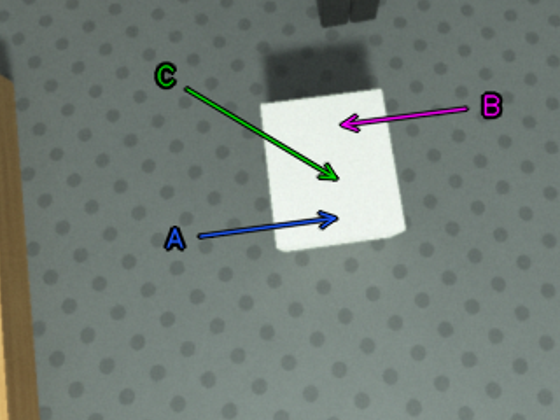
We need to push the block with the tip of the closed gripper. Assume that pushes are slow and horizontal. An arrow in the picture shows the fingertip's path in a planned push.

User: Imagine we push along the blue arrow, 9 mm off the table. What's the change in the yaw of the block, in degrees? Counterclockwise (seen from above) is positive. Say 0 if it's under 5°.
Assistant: 30

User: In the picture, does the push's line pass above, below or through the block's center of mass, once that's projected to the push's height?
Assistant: Below it

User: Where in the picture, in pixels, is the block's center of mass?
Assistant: (330, 175)

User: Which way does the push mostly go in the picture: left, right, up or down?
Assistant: right

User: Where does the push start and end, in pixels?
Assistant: From (200, 236) to (334, 218)
